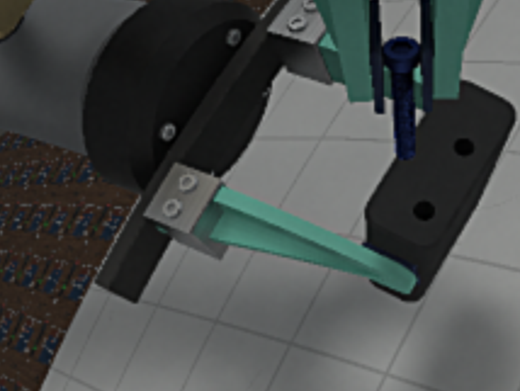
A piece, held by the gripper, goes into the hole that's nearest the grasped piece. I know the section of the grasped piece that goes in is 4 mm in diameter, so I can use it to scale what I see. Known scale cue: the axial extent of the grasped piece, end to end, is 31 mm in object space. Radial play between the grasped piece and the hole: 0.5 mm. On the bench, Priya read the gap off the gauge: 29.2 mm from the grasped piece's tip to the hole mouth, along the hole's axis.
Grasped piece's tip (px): (405, 152)
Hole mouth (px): (424, 210)
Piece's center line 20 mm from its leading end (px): (403, 89)
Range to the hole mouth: 17.0 cm
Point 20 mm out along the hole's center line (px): (430, 180)
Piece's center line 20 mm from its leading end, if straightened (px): (410, 108)
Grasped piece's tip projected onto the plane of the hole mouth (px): (400, 200)
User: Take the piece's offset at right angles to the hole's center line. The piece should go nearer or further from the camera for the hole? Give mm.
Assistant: Nearer, 1.7 mm.
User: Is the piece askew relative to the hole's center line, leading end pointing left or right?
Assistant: Right
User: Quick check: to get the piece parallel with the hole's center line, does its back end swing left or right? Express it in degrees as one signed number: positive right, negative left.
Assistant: 5
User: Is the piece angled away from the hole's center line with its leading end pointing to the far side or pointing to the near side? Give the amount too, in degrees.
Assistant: 11° to the near side
